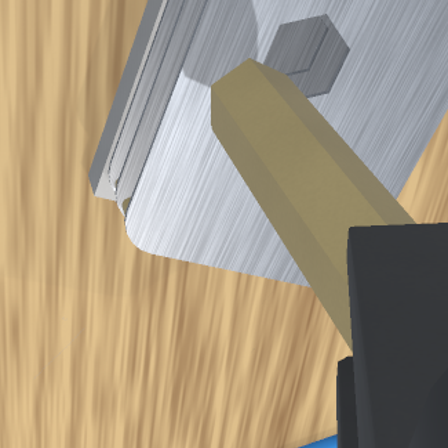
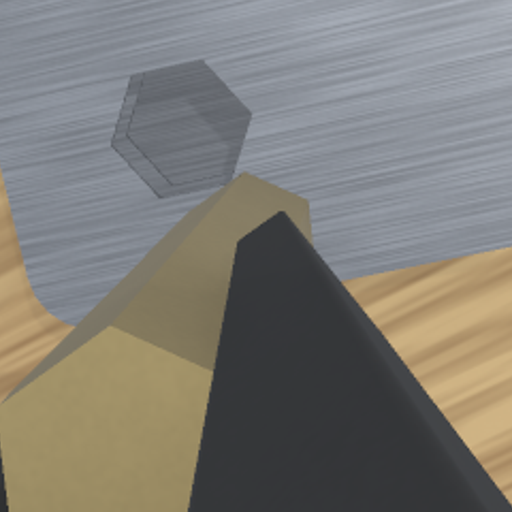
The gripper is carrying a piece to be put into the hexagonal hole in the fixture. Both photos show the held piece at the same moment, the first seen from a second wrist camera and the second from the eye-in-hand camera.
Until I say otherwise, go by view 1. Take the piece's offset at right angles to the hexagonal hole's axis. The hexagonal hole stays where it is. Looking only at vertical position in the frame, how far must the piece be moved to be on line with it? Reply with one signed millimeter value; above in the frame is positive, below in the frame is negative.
+1.8 mm
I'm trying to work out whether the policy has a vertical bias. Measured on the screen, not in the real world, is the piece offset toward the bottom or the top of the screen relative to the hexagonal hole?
Bottom
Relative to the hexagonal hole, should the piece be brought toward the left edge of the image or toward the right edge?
It should be brought toward the right edge.
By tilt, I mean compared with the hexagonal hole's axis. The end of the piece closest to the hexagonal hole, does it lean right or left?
It leans left.
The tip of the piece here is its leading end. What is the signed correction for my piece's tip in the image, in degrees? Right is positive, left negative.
2°
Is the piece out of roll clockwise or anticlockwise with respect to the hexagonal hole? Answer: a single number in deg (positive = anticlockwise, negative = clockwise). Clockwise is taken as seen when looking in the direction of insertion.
24
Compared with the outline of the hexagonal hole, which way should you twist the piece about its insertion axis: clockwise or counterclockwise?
Twist it clockwise.
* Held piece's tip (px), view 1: (248, 102)
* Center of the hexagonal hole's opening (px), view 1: (305, 60)
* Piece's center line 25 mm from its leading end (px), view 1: (286, 153)
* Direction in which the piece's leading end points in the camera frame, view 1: [-0.26, -0.62, 0.74]
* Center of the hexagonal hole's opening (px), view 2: (180, 129)
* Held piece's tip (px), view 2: (251, 240)
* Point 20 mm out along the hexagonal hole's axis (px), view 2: (163, 143)
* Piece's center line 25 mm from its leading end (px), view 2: (236, 268)
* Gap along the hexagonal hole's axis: 16.1 mm
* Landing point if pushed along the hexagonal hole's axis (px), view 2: (259, 222)
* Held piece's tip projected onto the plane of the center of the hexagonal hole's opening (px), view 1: (229, 74)
